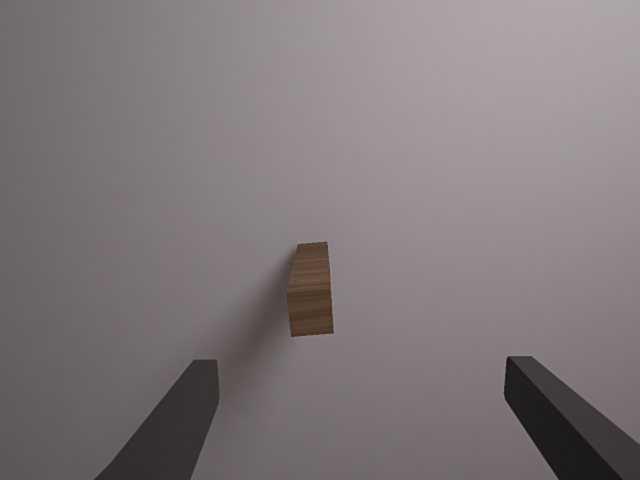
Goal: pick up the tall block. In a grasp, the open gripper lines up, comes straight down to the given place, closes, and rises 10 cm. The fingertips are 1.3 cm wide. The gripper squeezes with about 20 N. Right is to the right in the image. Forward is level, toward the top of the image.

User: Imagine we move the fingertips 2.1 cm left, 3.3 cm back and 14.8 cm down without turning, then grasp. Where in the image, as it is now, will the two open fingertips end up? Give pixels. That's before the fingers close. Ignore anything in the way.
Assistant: (241, 303) and (371, 302)

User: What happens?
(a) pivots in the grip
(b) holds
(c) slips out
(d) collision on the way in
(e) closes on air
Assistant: b

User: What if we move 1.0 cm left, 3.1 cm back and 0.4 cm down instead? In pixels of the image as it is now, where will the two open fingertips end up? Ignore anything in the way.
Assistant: (192, 466) and (456, 464)

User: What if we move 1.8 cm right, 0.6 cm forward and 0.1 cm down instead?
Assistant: (284, 357) and (571, 353)

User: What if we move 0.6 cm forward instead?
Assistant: (217, 359) and (506, 356)
